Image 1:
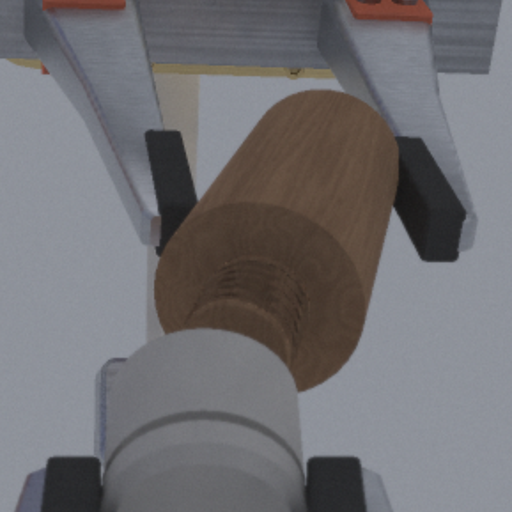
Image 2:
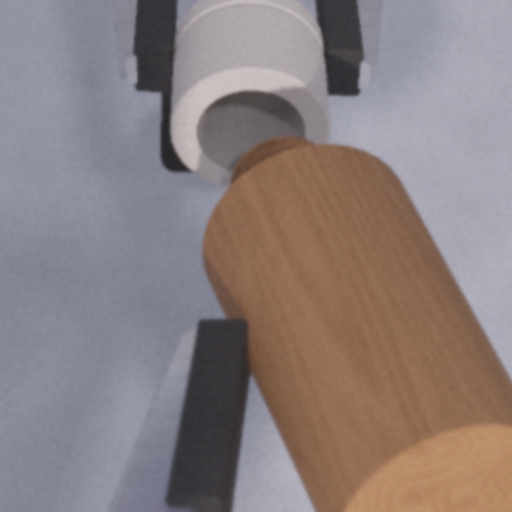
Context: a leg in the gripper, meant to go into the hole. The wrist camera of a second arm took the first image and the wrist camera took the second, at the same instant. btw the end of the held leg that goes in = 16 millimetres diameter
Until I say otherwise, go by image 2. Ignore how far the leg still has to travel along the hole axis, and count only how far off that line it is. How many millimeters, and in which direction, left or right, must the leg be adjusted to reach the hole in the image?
4.0 mm, left
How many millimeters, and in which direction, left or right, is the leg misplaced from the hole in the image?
4.0 mm, right
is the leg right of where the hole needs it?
yes
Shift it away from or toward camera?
Toward
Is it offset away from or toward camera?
Away
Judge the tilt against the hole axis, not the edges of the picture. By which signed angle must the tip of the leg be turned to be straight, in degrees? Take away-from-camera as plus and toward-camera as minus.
-7.2°
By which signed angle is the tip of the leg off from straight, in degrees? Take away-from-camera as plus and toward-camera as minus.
+7.2°
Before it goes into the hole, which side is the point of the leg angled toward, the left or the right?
It's angled toward the left.
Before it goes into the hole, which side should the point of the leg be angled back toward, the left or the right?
It should be angled back toward the right.
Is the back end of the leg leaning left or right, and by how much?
Right, 14.2°
